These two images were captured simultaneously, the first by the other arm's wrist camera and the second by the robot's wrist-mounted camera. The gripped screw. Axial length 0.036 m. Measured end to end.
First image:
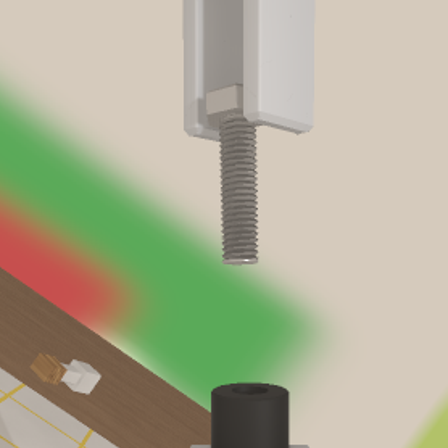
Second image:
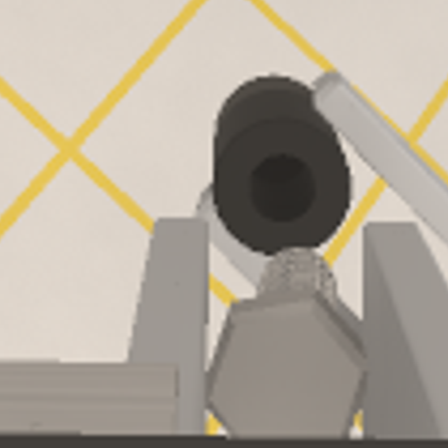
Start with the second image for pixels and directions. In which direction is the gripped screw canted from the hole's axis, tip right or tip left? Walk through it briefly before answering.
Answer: Tip at (298, 284)
30 mm back along its center line: (287, 367)
If it were straight, that would be at (314, 387)
The difference has a component of 26.7 px left
At about 11.9 px/mm, that's 26.7 / 11.9 = 2.2 mm
Its rear end leans asin(2.2 / 30) = 4° that way, so its tip points right
So: right

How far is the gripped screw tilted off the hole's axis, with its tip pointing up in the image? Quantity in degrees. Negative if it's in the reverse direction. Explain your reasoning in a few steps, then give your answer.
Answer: Tip at (298, 284)
30 mm back along its center line: (287, 367)
If it were straight, that would be at (314, 387)
The difference has a component of 20.0 px up in the image
At about 11.83 px/mm, that's 20.0 / 11.83 = 1.7 mm
Its rear end leans asin(1.7 / 30) = 3° that way, so its tip points down in the image
So: -3

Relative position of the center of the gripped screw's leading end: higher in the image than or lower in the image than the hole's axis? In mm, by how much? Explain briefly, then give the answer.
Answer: Tip at (298, 284), hole at (282, 188)
Gap along the axis ≈ 27.7 mm
Pushed straight in, it lands at (287, 219)
Its miss has a component of 31.0 px down in the image
Scale that way ≈ 8.21 px/mm
Offset = 31.0 / 8.21 = 3.8 mm
So: lower, 3.8 mm
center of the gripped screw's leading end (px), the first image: (240, 263)
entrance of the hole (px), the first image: (250, 390)
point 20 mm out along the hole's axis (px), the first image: (250, 298)
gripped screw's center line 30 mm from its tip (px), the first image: (237, 121)
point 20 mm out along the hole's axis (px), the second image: (288, 229)
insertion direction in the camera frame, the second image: [0.00, -0.02, 1.00]
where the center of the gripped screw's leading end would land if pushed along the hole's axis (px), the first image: (240, 393)

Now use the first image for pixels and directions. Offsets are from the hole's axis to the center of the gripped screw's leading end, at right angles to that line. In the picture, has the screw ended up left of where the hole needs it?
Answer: Yes
